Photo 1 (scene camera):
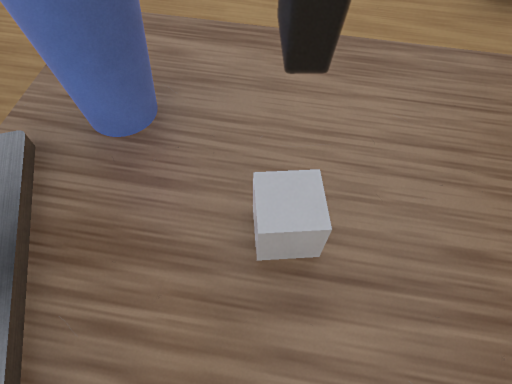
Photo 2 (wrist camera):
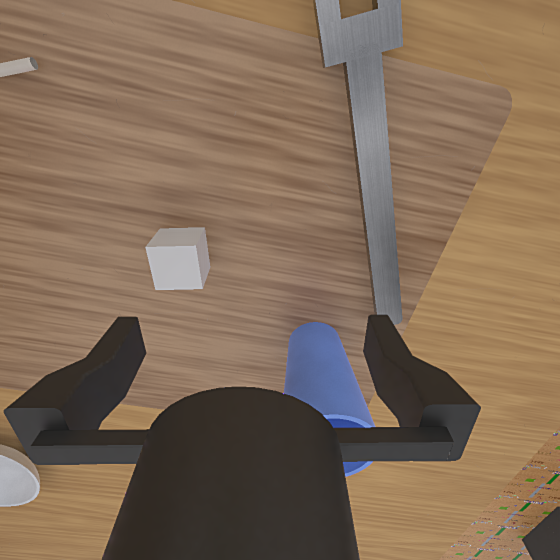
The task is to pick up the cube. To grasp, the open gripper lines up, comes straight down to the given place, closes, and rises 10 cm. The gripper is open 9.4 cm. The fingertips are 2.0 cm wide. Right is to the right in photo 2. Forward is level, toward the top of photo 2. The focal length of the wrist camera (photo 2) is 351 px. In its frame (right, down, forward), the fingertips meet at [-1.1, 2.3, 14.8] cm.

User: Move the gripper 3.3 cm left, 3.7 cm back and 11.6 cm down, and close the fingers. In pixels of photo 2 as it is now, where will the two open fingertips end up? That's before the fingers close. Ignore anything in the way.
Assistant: [159, 278] and [283, 277]

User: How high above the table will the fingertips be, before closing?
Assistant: 1.7 cm

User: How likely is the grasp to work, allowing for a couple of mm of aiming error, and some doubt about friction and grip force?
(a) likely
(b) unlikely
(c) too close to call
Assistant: b
